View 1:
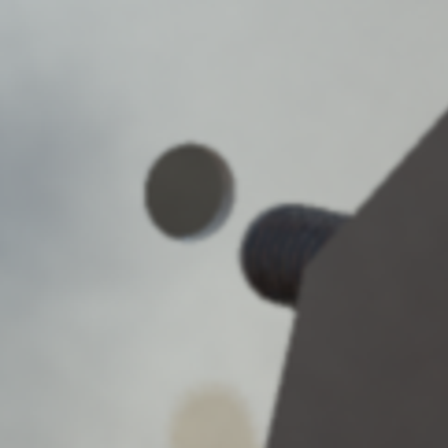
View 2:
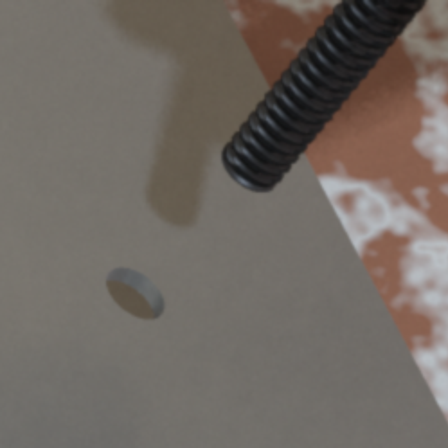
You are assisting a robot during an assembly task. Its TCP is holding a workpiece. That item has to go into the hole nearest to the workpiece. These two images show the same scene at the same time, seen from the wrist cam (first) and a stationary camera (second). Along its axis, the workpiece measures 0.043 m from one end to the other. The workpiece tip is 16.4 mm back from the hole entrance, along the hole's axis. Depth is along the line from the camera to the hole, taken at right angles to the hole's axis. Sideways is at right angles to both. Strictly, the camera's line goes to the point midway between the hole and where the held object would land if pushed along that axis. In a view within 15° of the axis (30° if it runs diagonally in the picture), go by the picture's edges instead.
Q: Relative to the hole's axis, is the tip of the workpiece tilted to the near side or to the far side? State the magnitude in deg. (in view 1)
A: 0 degrees
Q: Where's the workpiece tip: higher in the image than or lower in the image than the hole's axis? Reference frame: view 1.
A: Lower
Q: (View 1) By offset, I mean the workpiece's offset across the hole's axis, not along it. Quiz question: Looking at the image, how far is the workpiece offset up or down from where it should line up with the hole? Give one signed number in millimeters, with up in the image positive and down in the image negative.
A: -2.4 mm
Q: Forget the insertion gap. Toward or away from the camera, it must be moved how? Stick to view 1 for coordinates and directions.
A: Away from the camera
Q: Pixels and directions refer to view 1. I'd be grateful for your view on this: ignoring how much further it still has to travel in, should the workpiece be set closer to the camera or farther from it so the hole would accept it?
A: farther
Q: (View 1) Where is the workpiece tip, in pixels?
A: [283, 253]
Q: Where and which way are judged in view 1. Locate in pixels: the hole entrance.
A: [189, 192]
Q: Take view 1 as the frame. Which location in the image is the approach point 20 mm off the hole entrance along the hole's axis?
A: [329, 221]
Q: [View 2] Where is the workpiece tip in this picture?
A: [247, 170]
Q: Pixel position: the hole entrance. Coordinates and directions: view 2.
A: [135, 293]
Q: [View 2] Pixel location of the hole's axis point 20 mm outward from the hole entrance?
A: [252, 146]
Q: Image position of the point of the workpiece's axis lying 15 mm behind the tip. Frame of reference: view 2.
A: [344, 48]
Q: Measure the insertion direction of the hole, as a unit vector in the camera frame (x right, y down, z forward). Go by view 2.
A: [-0.41, 0.57, 0.71]
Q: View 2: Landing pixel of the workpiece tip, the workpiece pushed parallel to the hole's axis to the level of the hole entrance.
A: [152, 288]
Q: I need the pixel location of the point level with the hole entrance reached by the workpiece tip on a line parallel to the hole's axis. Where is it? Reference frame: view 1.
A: [173, 226]
